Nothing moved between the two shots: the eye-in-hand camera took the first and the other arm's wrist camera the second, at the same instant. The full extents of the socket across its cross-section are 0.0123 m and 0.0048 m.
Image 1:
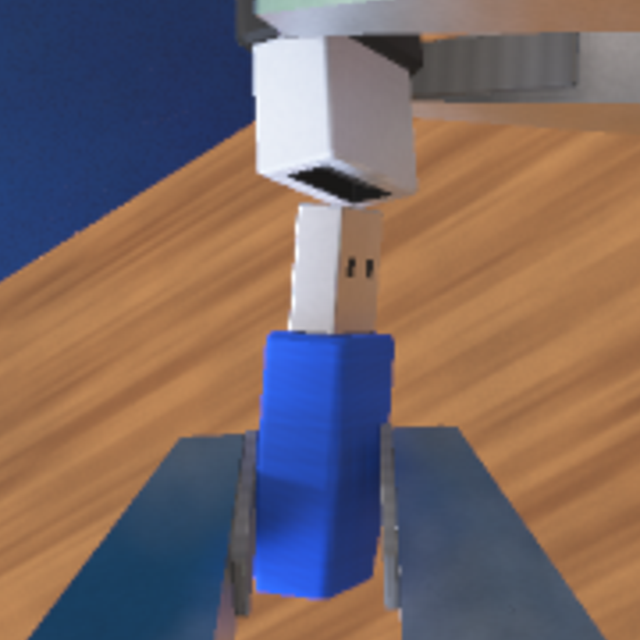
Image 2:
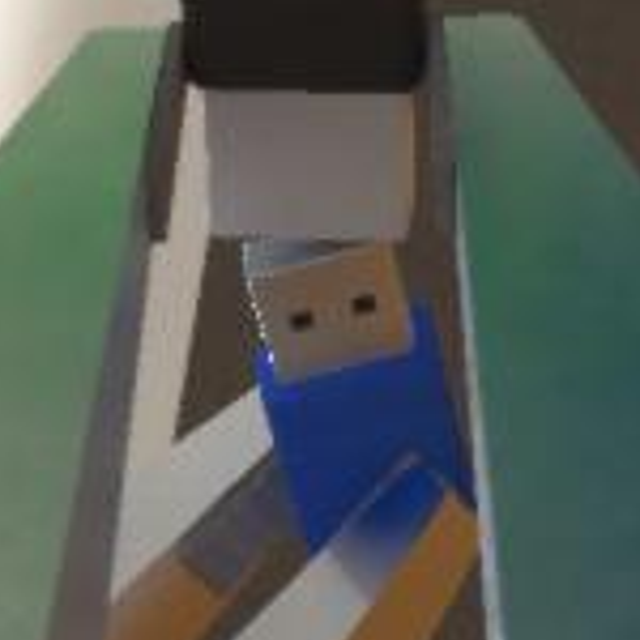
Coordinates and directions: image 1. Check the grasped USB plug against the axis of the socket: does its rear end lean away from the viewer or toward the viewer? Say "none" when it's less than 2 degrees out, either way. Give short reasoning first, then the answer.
If it were straight, the grasped USB plug would be seen about 73° from end-on
It's seen about 88° from end-on
Its rear end leans 88 - 73 = 15° away from the viewer, so its tip points toward the viewer
Answer: Away
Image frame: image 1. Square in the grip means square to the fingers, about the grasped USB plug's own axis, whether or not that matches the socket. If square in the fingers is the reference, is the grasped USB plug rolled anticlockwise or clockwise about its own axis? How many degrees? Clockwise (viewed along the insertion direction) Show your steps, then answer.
Across its tip, its midline runs from [320, 205] to [364, 208]
Square in the fingers, that would run from [318, 205] to [365, 208]
So it's rolled about 19° anticlockwise
Answer: Anticlockwise, 19 degrees
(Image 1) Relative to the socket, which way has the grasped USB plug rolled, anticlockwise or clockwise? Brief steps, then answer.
Across its tip, its midline runs from [320, 205] to [364, 208]
Matched to the socket, that would run from [322, 206] to [362, 208]
So it's rolled about 12° clockwise
Answer: Clockwise
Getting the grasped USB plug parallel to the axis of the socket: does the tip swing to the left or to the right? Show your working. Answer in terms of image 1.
Tip at [342, 207]
30 mm back along its center line: [319, 525]
If it were straight, that would be at [360, 527]
The difference has a component of 41.9 px to the left
At about 10.9 px/mm, that's 41.9 / 10.9 = 3.8 mm
Its rear end leans asin(3.8 / 30) = 7° that way, so its tip points to the right
Answer: Left
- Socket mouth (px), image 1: [340, 185]
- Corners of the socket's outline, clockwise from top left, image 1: [283, 175], [326, 164], [394, 194], [353, 204]
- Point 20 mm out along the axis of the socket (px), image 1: [352, 391]
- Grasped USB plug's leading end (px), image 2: [314, 241]
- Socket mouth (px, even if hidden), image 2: [313, 216]
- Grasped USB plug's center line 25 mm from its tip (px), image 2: [376, 463]
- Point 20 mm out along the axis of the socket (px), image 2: [319, 438]
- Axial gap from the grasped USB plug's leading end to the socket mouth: 2.2 mm
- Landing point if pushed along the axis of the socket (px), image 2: [313, 216]
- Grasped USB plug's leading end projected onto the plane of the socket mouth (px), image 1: [341, 185]
